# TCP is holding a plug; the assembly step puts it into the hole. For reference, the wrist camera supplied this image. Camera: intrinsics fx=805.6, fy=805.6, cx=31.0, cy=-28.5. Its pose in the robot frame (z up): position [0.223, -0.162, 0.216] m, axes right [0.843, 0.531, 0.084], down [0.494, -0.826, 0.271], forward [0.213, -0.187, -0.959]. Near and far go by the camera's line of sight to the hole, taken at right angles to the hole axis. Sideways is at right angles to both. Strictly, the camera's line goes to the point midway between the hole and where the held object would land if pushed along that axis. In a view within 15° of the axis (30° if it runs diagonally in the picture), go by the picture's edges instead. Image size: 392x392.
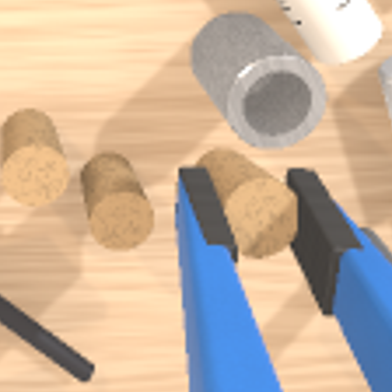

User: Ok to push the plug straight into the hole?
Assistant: No. Swing the plug's rear end 8° left and 6° away from the camera, pivoting on its leading end. Shift the plug 23.4 mm right and 4.6 mm toward the camera. Then guide it straight in.
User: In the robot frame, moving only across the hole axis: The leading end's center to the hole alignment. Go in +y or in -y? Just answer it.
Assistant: +y
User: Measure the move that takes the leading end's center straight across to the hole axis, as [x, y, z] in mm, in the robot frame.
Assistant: [4.3, 23.4, 0.0]
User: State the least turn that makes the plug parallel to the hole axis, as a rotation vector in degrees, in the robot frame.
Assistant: [10, 3, 0]
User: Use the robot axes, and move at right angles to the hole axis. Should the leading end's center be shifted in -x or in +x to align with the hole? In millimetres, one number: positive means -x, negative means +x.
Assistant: -4.3
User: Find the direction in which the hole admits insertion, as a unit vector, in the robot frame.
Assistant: [0.00, 0.00, -1.00]
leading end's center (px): (221, 179)
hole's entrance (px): (277, 103)
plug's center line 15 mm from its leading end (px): (243, 201)
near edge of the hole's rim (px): (259, 78)
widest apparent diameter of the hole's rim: 71 px
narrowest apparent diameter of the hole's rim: 62 px
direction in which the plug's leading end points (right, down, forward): [-0.13, -0.10, 0.99]
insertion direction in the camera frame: [-0.08, -0.27, 0.96]
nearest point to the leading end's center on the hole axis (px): (287, 115)
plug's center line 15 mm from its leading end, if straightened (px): (240, 211)
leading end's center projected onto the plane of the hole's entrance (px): (213, 166)
